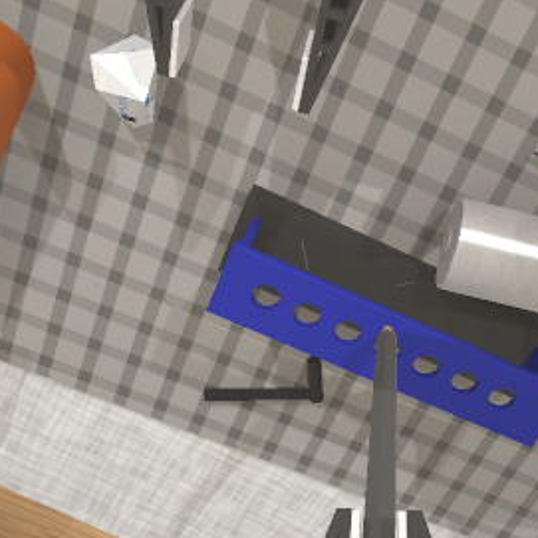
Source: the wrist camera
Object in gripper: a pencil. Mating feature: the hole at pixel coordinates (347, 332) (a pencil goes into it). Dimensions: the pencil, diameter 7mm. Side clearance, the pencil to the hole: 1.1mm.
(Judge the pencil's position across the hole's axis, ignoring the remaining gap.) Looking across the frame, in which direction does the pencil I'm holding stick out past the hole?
To the right.
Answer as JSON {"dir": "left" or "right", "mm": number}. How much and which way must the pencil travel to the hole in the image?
{"dir": "left", "mm": 13.0}
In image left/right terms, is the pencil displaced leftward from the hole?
No
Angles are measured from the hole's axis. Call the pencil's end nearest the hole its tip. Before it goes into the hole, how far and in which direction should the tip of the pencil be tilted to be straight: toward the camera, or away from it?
6° toward the camera
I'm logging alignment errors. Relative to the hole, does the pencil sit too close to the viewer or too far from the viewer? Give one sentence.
It sits too close to the viewer.
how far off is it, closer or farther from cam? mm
closer, 3.9 mm
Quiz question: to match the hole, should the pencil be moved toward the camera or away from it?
Away from it
